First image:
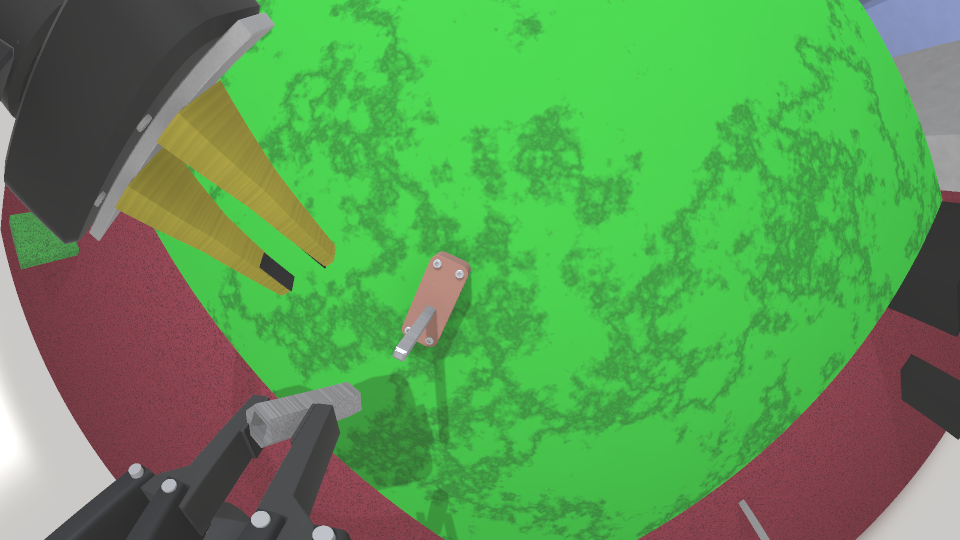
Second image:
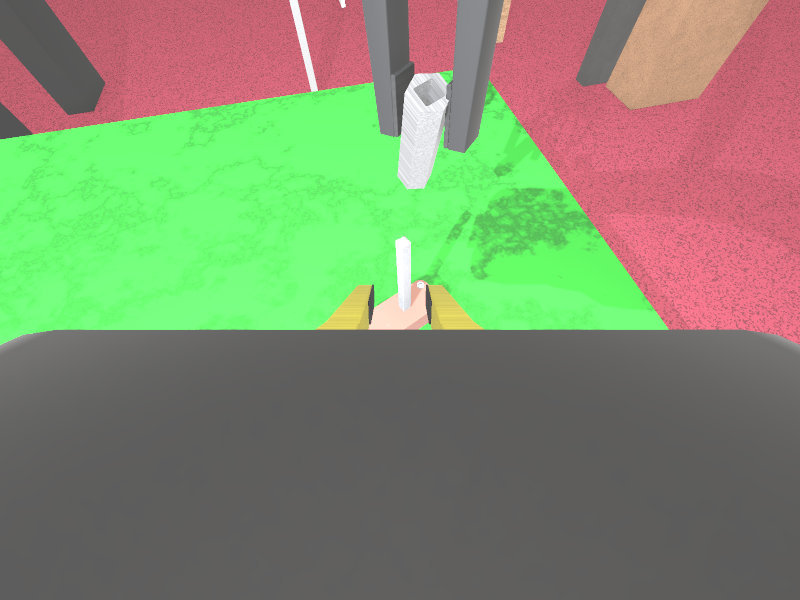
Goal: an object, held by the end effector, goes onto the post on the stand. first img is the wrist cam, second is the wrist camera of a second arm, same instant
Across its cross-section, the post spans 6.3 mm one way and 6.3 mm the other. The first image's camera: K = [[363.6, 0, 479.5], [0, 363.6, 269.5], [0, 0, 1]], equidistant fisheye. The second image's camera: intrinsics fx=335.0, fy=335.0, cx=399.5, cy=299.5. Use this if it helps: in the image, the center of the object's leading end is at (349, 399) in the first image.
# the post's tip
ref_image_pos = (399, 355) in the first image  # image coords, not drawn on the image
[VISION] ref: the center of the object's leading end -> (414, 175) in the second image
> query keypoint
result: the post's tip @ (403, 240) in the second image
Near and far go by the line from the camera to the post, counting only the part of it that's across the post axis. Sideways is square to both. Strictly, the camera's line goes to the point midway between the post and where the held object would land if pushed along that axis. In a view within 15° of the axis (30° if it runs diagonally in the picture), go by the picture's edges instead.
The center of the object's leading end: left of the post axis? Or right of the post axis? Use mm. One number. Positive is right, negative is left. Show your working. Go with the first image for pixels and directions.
Leading end at (349, 399), post at (399, 355)
Gap along the axis ≈ 45.6 mm
Pushed straight on, it lands at (385, 352)
Its miss has a component of 12.7 px left
Scale that way ≈ 2.05 px/mm
Offset = 12.7 / 2.05 = 6.2 mm
So: -6.2
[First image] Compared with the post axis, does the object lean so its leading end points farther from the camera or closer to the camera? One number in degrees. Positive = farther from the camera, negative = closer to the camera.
+5
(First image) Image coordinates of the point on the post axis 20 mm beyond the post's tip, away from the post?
(386, 374)
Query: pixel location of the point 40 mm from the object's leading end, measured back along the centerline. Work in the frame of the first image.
(269, 423)
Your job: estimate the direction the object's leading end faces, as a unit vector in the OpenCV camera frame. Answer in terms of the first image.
[0.32, 0.09, 0.94]
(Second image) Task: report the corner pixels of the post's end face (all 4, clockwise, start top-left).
(396, 239), (404, 235), (409, 241), (402, 245)
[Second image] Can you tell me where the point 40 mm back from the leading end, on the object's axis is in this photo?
(427, 103)
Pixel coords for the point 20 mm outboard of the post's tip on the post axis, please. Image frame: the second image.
(402, 213)
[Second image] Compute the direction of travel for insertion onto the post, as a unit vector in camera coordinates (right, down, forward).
[0.02, 0.51, 0.86]
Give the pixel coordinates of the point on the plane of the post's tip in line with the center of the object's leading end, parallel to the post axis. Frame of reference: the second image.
(413, 246)
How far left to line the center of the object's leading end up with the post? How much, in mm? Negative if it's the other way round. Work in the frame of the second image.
+5.3
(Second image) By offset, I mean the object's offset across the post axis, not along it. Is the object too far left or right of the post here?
right
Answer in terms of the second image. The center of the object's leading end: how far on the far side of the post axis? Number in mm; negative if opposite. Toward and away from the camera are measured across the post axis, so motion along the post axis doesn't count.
-4.4
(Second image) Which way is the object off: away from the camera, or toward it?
toward
